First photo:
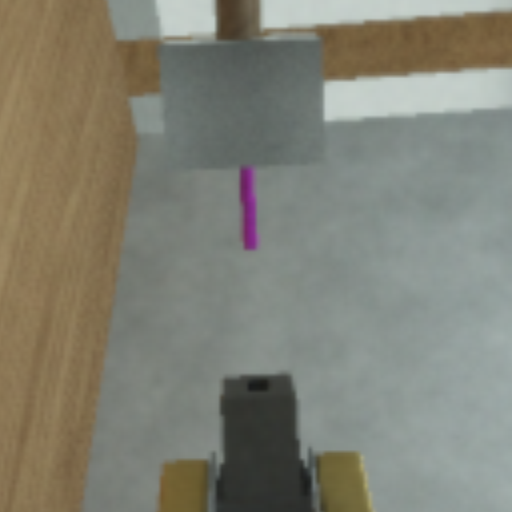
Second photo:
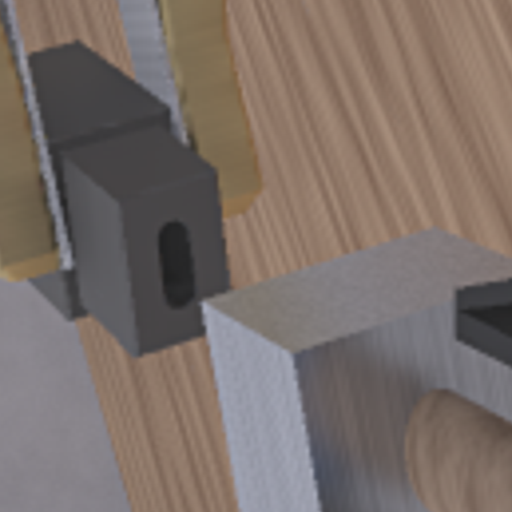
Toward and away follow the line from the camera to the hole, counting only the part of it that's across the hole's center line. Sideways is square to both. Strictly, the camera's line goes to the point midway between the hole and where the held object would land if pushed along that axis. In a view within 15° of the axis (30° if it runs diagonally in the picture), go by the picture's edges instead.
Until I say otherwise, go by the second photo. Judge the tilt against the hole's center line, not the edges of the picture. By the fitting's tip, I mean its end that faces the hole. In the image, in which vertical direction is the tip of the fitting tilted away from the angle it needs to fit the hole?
Down
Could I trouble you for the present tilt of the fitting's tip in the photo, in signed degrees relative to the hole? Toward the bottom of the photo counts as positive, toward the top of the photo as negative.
+5°
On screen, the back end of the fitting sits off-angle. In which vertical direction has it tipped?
Up
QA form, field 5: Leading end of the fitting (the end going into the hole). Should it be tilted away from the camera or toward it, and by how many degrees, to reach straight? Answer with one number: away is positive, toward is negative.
-7°
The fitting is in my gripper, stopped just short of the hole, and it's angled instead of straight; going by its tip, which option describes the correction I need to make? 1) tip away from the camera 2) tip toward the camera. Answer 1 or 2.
2
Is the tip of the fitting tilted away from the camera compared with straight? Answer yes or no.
yes
